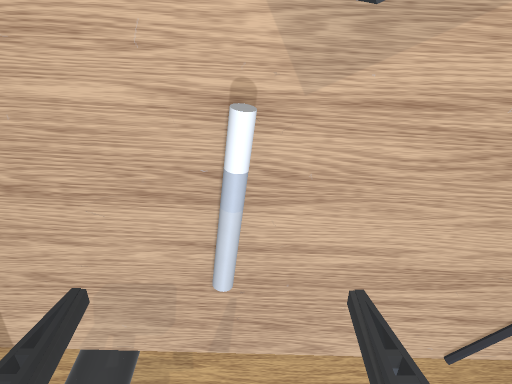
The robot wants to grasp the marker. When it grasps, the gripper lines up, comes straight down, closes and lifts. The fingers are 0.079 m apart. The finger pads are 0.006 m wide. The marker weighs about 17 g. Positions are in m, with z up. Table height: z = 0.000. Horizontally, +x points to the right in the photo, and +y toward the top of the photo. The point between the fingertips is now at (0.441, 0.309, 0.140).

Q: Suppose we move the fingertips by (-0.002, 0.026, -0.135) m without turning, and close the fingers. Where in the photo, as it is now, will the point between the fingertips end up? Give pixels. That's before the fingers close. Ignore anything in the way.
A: (231, 94)

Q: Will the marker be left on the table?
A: Yes
